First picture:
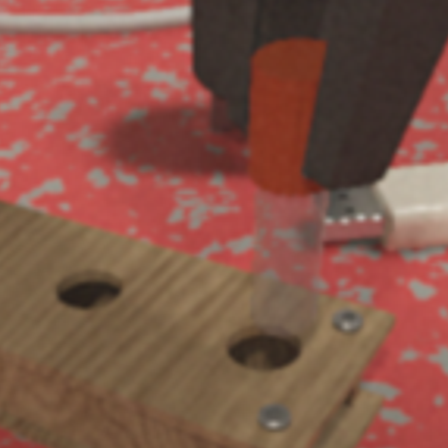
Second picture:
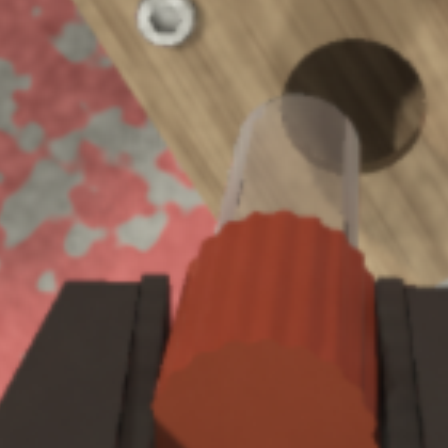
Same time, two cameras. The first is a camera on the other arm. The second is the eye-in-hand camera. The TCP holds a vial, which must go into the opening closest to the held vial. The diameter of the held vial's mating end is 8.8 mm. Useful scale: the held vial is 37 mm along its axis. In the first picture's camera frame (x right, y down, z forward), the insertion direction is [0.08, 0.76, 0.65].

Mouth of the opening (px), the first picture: (264, 346)
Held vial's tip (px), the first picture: (282, 317)
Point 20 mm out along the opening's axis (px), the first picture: (268, 229)
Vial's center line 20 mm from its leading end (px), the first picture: (291, 191)
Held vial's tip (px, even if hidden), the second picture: (298, 148)
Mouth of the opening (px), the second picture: (353, 107)
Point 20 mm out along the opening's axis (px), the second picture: (361, 219)
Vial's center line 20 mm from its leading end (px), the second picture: (282, 277)
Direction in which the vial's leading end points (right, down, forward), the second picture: [0.07, -0.30, 0.95]
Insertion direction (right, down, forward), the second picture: [0.04, -0.30, 0.95]
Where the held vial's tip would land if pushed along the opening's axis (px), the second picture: (299, 108)
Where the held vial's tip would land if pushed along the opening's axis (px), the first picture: (280, 361)
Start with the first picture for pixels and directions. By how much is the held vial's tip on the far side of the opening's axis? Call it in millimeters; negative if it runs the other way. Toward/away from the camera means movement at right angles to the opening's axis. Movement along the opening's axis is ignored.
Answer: -3
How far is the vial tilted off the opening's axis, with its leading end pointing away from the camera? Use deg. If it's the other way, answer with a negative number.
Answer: 2
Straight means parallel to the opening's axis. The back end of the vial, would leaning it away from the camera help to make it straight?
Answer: Yes
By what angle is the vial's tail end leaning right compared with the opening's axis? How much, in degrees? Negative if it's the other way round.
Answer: 1
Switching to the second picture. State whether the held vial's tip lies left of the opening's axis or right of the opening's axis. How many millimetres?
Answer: 4 mm left
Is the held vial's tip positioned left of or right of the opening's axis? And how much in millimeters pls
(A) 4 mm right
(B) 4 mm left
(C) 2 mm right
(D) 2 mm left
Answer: B
